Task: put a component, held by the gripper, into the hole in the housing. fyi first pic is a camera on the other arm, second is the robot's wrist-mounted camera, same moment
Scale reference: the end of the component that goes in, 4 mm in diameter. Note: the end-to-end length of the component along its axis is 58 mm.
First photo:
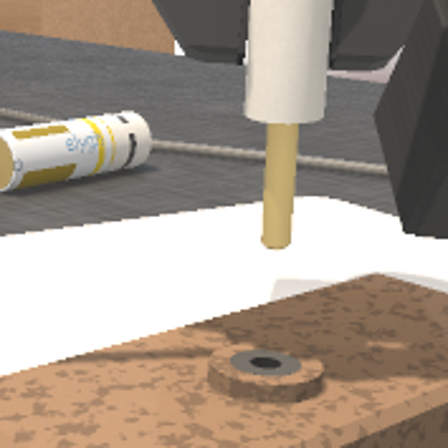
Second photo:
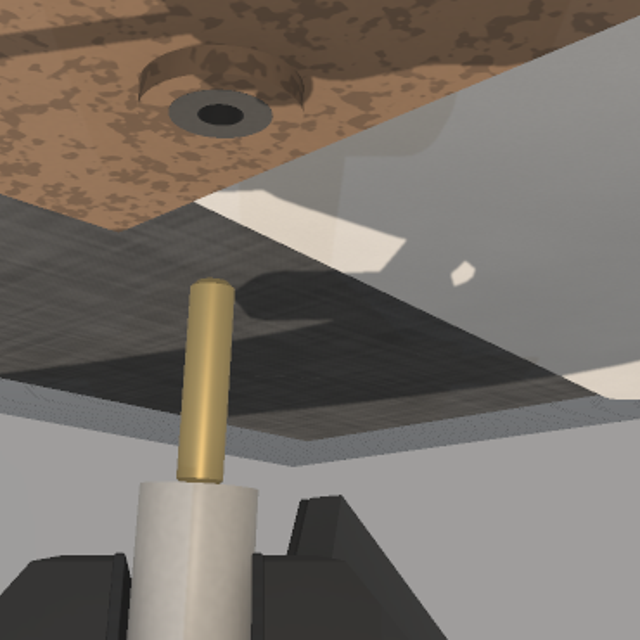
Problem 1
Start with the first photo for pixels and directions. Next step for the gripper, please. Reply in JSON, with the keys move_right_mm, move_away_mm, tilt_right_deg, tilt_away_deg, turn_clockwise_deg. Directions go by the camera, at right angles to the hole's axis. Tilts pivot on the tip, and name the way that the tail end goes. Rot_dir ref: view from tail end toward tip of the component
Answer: {"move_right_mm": 0.0, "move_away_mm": -0.1, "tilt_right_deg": 1, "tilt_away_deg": 4, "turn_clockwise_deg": 0}
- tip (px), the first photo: (275, 246)
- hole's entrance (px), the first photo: (265, 363)
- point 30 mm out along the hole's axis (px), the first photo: (283, 151)
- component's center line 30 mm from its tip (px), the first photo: (289, 18)
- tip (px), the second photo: (213, 281)
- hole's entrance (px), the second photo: (220, 114)
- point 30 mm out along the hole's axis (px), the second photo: (206, 426)
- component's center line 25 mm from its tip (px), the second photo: (193, 573)
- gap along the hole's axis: 17.0 mm
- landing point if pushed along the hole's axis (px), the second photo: (220, 114)
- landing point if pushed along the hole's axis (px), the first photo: (265, 362)
